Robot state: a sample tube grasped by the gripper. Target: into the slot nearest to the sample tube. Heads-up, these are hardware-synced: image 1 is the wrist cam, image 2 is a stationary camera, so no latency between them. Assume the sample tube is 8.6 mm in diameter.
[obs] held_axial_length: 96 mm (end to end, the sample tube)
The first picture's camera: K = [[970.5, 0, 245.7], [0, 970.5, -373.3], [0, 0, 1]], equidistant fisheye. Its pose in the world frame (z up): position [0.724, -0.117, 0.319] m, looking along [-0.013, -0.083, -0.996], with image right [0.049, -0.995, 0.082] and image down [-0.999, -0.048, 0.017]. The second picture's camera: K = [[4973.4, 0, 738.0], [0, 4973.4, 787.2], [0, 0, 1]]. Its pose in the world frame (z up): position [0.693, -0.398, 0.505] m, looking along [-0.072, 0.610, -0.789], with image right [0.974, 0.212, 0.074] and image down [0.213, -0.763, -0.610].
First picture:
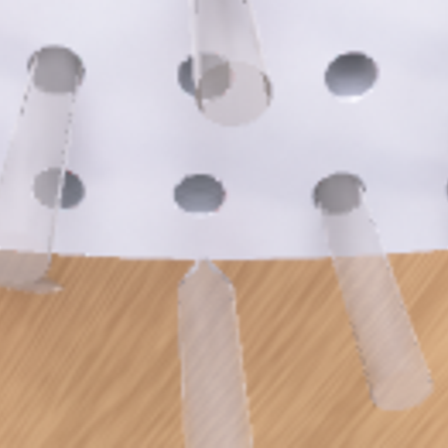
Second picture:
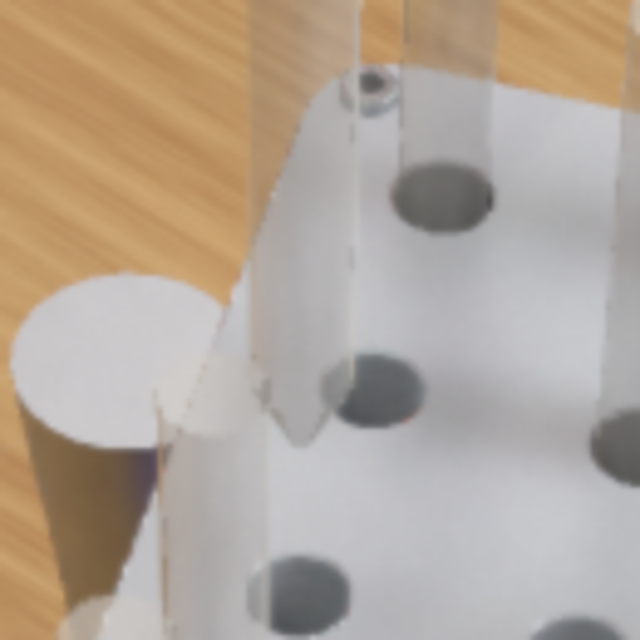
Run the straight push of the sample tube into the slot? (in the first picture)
Yes. It's lined up and straight, so guide it straight in.
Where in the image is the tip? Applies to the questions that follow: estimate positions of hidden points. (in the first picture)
(203, 262)
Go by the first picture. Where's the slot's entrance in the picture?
(199, 195)
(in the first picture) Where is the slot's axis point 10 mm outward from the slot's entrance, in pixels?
(201, 227)
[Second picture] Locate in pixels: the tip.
(301, 438)
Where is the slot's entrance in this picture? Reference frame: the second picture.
(298, 593)
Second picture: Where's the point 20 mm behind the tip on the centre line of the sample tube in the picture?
(302, 275)
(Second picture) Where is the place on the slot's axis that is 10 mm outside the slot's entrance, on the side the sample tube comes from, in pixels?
(298, 519)
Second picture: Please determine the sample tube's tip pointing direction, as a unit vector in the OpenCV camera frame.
[-0.07, 0.61, 0.79]
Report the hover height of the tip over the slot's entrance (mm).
20.3
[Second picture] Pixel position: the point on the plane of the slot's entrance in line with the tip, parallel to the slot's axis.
(299, 592)
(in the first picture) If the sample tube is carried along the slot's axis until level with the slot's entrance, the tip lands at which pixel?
(198, 195)
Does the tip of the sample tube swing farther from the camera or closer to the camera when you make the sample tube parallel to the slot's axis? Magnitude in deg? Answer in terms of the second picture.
0°
